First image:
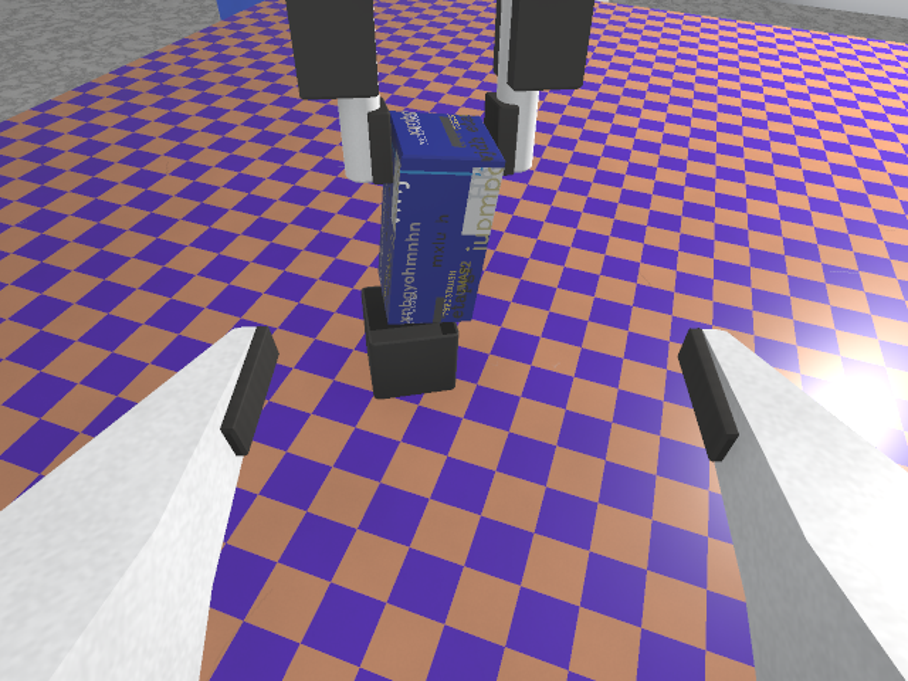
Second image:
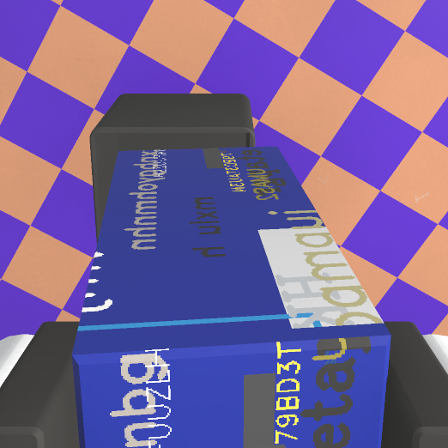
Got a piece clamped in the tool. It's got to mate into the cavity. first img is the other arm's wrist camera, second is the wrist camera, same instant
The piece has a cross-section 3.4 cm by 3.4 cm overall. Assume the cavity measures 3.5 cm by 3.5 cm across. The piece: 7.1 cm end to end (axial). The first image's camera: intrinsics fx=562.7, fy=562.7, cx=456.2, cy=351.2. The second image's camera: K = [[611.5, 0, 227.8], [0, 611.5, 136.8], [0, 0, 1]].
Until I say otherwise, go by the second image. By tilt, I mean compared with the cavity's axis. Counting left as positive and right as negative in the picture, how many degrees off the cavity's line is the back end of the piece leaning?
-6°

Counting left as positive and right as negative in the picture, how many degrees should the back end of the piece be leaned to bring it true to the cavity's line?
6°

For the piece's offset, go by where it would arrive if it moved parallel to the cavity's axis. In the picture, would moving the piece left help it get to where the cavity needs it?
Yes
